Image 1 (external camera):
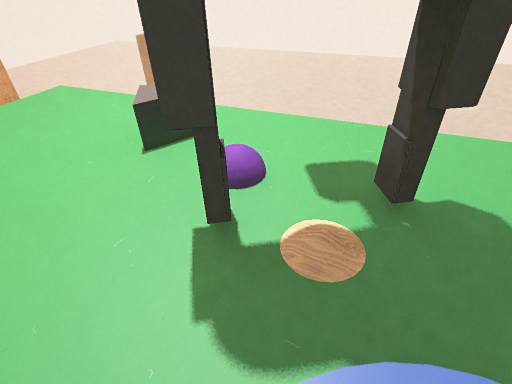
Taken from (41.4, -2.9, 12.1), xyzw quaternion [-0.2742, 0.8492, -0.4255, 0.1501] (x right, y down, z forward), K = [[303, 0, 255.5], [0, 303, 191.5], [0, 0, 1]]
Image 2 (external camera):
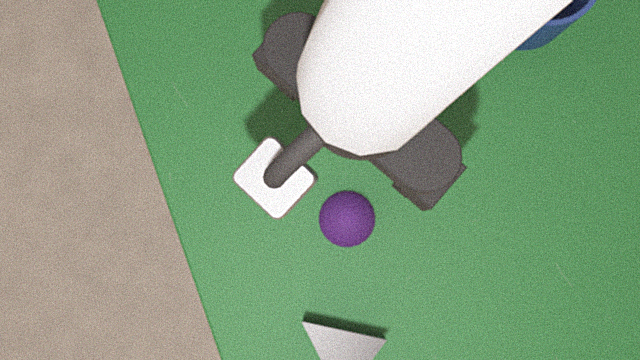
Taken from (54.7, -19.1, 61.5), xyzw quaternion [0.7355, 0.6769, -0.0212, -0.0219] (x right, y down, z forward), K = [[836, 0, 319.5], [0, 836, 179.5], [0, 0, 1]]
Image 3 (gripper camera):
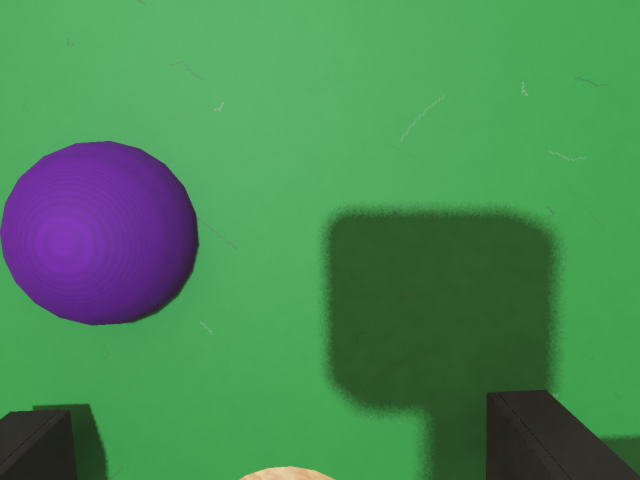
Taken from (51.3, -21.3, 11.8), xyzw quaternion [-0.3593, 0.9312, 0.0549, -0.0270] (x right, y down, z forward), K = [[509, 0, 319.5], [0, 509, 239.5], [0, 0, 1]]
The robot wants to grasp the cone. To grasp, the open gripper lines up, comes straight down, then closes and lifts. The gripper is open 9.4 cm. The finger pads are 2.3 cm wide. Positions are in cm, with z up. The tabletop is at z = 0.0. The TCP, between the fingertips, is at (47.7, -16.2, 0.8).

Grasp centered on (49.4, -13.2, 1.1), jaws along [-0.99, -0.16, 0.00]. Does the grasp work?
No
